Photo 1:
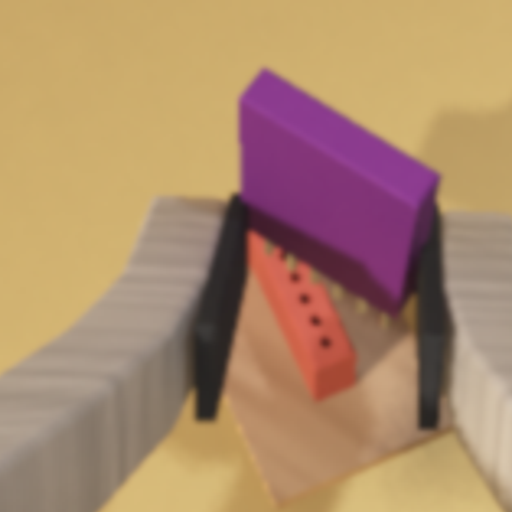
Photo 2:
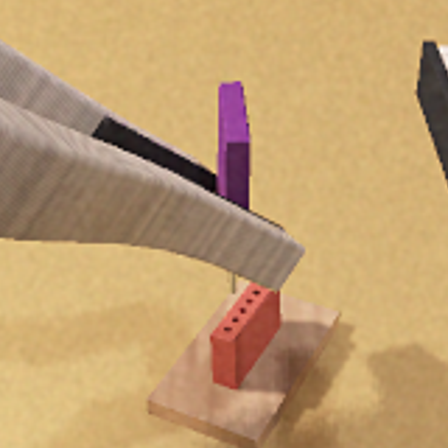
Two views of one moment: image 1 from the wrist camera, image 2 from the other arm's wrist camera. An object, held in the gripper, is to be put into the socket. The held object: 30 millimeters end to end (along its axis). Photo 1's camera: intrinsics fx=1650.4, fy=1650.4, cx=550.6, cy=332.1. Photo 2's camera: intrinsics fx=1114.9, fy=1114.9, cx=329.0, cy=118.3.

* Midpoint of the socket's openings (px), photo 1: (300, 287)
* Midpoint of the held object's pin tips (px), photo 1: (326, 287)
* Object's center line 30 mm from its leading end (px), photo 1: (340, 135)
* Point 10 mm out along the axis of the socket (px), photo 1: (299, 250)
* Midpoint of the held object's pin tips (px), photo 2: (229, 265)
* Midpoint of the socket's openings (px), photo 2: (246, 305)
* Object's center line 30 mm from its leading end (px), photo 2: (234, 109)
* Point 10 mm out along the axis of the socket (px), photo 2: (245, 261)
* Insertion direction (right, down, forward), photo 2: [-0.02, 0.84, 0.55]
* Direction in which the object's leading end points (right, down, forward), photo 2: [-0.07, 0.84, 0.54]
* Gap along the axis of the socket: 13.6 mm
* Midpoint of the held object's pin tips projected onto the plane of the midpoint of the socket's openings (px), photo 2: (232, 327)
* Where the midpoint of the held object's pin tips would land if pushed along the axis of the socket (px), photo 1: (326, 334)

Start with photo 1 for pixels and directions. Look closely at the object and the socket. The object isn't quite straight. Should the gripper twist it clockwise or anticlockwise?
clockwise

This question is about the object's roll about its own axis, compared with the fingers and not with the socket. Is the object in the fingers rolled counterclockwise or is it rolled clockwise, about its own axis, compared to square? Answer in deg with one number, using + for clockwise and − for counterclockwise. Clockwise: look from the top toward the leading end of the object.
30.3

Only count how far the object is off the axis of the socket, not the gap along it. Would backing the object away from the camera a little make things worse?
No

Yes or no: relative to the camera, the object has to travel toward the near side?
No

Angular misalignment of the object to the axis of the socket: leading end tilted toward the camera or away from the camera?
Toward

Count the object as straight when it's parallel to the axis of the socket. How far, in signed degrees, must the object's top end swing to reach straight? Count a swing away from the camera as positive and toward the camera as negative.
-2.1°

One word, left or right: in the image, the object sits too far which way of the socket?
right

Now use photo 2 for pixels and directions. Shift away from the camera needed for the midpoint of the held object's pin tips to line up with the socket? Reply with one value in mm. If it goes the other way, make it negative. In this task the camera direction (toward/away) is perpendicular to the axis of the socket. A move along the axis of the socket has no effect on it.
5.1

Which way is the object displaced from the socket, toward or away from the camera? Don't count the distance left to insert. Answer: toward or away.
toward

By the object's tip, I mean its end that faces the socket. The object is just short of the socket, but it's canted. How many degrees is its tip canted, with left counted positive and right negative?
+2.9°

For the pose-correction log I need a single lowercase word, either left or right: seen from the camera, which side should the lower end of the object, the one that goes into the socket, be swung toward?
right
